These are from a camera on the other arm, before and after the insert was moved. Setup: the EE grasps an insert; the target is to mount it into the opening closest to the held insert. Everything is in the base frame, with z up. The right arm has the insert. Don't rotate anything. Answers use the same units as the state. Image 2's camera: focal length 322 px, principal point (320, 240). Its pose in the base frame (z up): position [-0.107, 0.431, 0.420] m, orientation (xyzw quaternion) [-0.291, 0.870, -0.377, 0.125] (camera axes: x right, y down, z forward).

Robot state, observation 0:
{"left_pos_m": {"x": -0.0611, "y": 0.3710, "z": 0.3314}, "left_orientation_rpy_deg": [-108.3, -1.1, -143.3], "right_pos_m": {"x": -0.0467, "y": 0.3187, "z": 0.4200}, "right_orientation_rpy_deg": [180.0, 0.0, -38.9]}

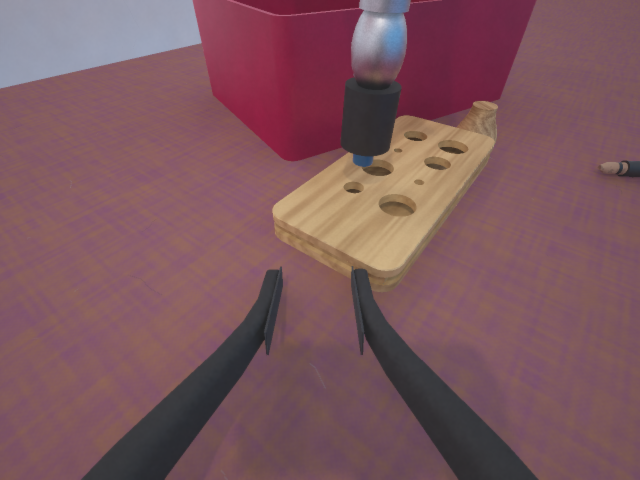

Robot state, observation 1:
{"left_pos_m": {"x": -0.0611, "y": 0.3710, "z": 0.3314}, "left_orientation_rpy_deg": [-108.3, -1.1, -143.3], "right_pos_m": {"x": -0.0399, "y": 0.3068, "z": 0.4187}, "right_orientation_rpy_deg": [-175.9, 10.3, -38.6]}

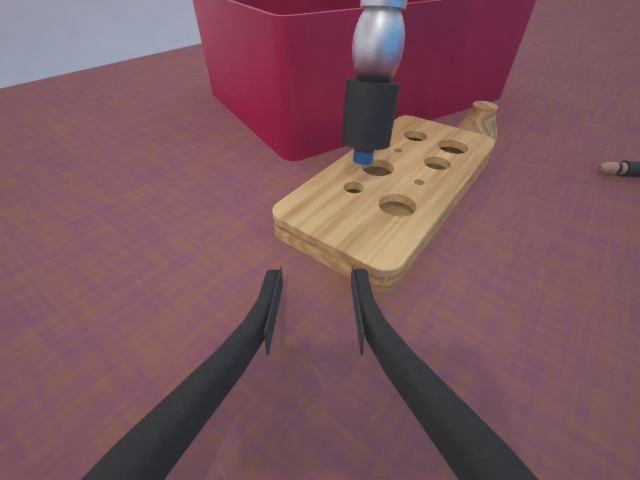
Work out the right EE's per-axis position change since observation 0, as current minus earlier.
{"x": 0.0068, "y": -0.0119, "z": -0.0013}

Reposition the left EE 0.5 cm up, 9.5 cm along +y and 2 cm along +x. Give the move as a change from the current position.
{"x": 0.0200, "y": 0.0950, "z": 0.0050}
